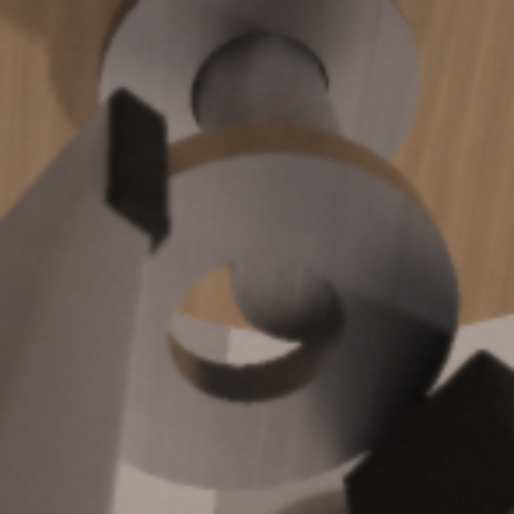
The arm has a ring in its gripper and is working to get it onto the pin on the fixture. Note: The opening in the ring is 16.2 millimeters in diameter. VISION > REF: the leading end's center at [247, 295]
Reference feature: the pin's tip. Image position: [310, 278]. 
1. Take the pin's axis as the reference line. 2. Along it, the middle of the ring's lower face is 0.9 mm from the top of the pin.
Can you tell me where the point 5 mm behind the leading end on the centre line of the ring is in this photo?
[256, 328]

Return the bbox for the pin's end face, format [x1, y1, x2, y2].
[231, 211, 389, 342]

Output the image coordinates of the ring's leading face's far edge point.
[284, 442]

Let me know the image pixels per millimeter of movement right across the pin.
10.7

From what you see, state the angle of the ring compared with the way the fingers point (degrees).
6.5°

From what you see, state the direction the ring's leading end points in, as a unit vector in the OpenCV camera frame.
[-0.10, -0.44, 0.89]

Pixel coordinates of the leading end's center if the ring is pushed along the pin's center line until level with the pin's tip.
[246, 289]

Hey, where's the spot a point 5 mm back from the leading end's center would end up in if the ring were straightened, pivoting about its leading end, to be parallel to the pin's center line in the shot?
[254, 328]

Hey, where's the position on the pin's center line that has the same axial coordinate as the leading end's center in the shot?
[312, 284]

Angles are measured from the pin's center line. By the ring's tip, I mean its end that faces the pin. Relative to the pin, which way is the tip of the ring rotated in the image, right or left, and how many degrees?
Left, 2.2 degrees

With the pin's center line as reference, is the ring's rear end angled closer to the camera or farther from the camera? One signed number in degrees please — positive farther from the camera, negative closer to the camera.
+0.6
